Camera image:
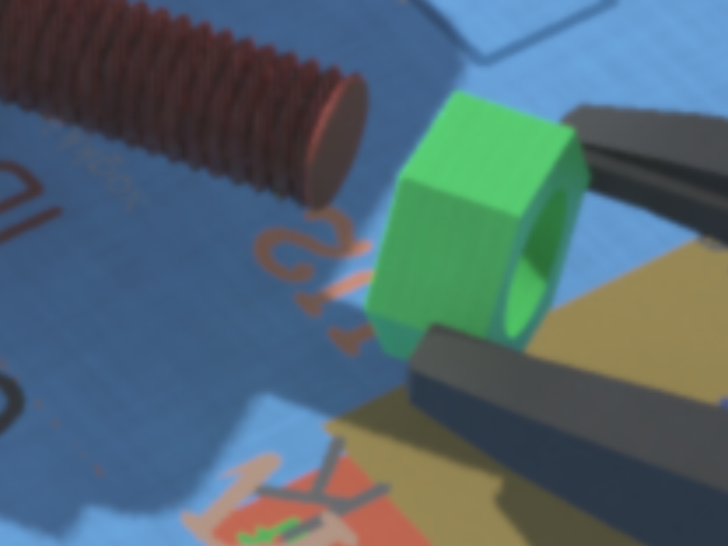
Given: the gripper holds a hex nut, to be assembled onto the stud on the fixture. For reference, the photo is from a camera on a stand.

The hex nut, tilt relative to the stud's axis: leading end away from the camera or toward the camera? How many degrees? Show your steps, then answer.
Leading end at (418, 222)
10 mm back along its center line: (505, 251)
If it were straight, that would be at (505, 252)
The difference has a component of 0.0 px away from the camera
At about 2.17 px/mm, that's 0.0 / 2.17 = 0.0 mm
Its rear end leans asin(0.0 / 10) = 0° that way
=> 0°

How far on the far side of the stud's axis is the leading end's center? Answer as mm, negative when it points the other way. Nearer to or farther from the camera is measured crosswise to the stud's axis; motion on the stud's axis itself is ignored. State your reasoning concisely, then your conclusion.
Leading end at (418, 222), stud at (341, 144)
Gap along the axis ≈ 12.1 mm
Pushed straight on, it lands at (314, 186)
Its miss has a component of 12.4 px toward the camera
Scale that way ≈ 2.48 px/mm
Offset = 12.4 / 2.48 = 5.0 mm
=> -5.0
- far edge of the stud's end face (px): (358, 150)
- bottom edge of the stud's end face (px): (319, 208)
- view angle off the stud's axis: 75°
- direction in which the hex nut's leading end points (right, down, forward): [-0.89, -0.35, 0.29]
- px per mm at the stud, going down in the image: 9.4
